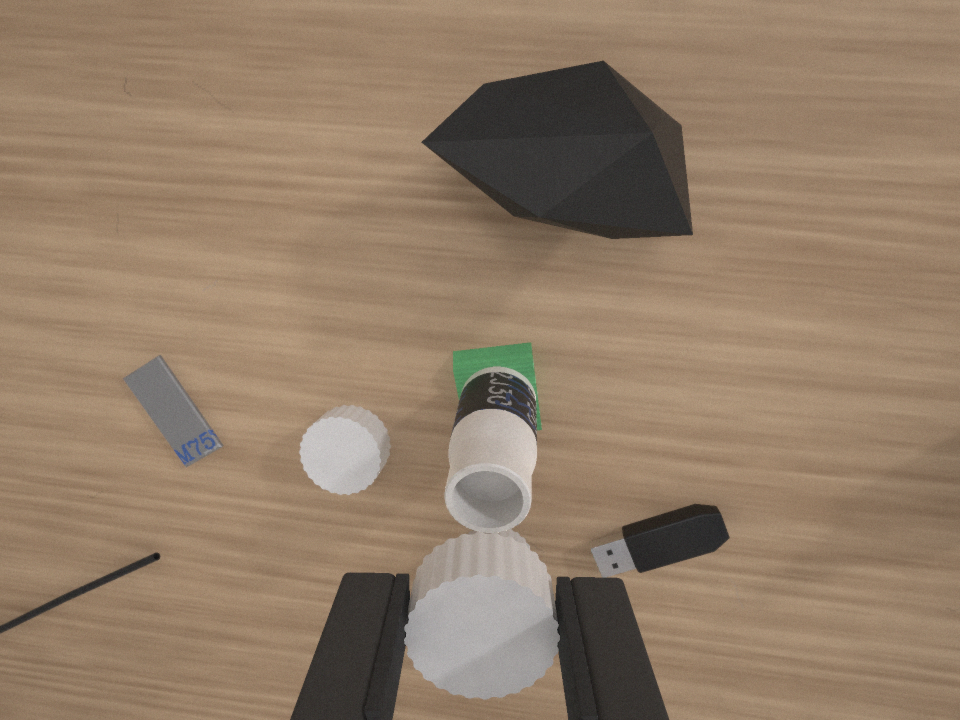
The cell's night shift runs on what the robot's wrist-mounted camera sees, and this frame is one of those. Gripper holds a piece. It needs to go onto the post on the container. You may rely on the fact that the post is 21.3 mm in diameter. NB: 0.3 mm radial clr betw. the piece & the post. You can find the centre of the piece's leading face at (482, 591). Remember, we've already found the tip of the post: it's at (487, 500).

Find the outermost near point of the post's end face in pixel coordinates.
(490, 466)
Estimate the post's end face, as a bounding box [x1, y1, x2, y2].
[446, 465, 529, 532]
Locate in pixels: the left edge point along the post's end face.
(445, 495)
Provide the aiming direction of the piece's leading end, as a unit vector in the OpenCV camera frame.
[0.02, -0.31, 0.95]
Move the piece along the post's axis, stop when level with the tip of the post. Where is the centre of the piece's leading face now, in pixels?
(491, 497)
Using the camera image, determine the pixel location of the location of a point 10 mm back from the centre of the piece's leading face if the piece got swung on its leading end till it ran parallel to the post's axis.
(478, 636)
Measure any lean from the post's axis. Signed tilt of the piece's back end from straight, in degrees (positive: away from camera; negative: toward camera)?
-8°
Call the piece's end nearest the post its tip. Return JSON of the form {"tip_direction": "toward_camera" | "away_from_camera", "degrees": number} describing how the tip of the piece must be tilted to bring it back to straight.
{"tip_direction": "toward_camera", "degrees": 8}
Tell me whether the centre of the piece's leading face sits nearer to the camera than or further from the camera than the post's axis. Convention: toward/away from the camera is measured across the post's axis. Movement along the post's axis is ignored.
nearer
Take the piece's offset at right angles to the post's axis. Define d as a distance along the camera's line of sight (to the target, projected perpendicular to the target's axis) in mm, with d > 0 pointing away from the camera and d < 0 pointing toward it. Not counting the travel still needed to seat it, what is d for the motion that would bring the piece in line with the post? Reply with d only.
1.1
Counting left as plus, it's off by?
-1.0 mm
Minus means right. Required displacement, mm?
1.0 mm
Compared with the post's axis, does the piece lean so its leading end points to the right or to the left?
left
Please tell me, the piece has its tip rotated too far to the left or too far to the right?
Too far to the left.
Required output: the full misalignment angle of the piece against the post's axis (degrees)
8°
